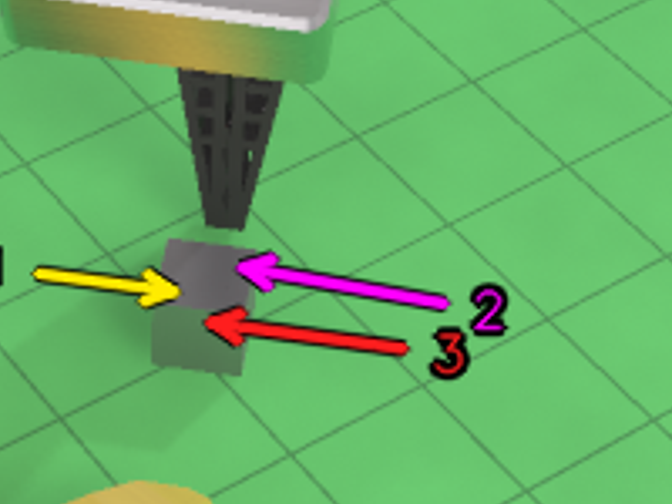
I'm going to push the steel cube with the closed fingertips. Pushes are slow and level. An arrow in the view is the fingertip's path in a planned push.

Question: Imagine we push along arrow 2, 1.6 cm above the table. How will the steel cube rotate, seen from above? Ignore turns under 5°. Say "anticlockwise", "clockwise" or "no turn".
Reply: anticlockwise
